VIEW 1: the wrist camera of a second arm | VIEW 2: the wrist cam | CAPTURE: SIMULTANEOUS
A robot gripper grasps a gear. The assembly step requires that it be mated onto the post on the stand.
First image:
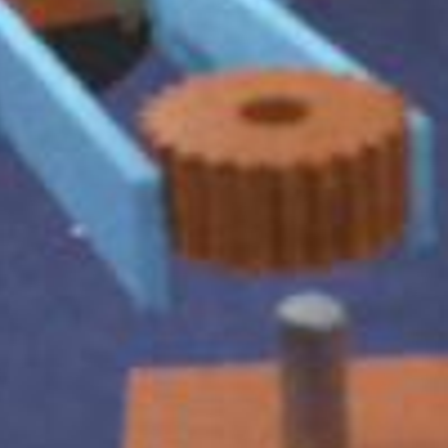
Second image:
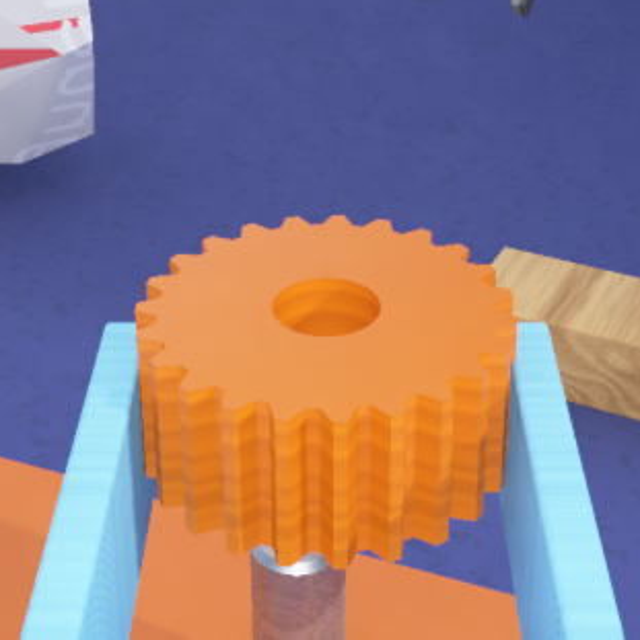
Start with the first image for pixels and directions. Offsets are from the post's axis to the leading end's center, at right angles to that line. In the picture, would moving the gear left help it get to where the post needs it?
No
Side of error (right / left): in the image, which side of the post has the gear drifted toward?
Left
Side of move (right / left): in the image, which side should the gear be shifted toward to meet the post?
Right
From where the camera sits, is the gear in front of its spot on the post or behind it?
behind
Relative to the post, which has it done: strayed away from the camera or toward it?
away
